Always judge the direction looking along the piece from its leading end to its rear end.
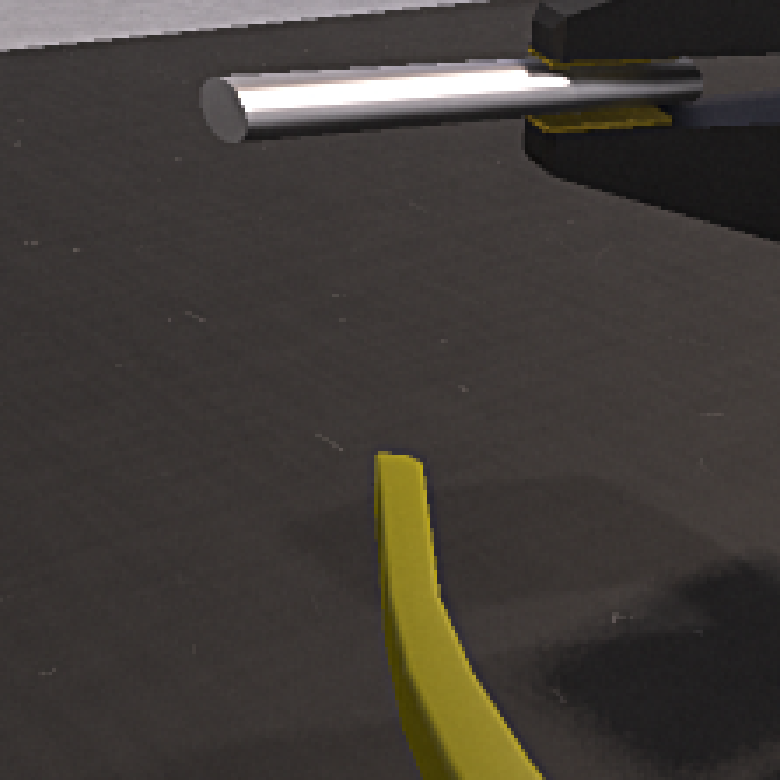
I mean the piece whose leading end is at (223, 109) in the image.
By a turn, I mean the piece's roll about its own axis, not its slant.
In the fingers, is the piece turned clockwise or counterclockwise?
clockwise
